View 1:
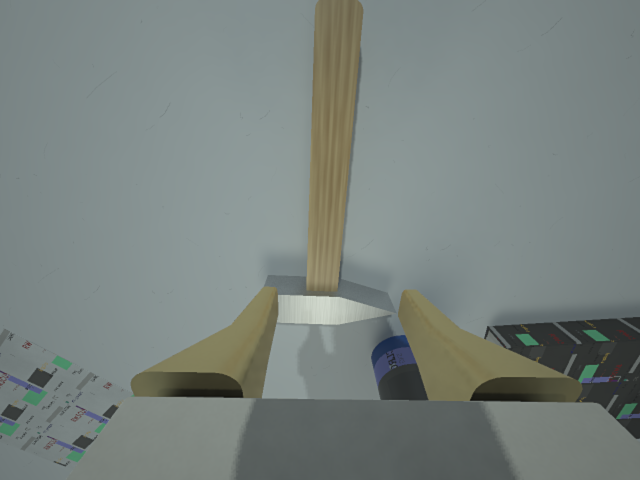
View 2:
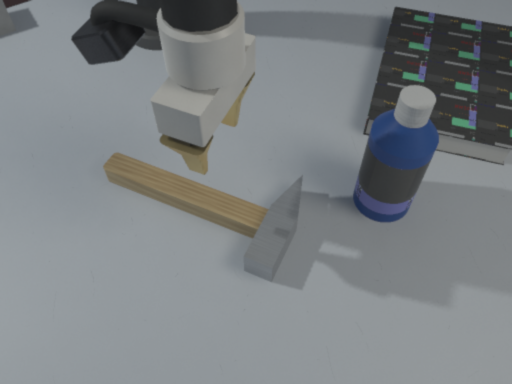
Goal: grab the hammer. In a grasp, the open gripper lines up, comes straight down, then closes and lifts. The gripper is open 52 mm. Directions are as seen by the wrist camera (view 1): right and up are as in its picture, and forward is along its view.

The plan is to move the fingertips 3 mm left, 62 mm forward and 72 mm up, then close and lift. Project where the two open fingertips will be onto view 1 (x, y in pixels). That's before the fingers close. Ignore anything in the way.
[289, 172] and [364, 174]

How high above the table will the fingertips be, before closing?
13 mm

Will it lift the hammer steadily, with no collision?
No.
